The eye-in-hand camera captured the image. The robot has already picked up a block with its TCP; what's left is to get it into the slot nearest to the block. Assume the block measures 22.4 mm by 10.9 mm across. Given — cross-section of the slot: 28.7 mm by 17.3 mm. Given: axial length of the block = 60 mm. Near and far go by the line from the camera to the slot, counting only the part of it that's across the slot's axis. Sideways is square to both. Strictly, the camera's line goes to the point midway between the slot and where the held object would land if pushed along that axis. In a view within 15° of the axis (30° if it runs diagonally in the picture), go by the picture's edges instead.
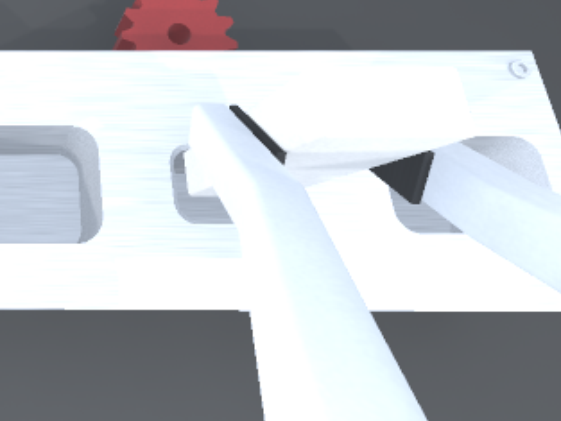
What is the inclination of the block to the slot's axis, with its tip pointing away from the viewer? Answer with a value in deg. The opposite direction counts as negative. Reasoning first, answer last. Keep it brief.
Tip at [231, 173]
50 mm back along its center line: [350, 119]
If it were straight, that would be at [350, 118]
The difference has a component of 0.2 px toward the viewer
At about 5.59 px/mm, that's 0.2 / 5.59 = 0.0 mm
Its back end leans asin(0.0 / 50) = 0° that way
Answer: 0
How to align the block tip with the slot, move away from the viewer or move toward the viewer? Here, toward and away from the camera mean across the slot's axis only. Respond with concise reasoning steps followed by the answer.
Tip at [231, 173], slot at [235, 183]
Gap along the axis ≈ 2.7 mm
Pushed straight in, it lands at [226, 175]
Its miss has a component of 3.5 px toward the viewer
Scale that way ≈ 3.8 px/mm
Offset = 3.5 / 3.8 = 0.9 mm
Answer: Away
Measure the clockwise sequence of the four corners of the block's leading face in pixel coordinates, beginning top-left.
[182, 151], [272, 151], [280, 196], [188, 195]
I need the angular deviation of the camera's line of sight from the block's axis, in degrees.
24 degrees
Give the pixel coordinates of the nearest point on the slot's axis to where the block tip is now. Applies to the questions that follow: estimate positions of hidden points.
[239, 181]
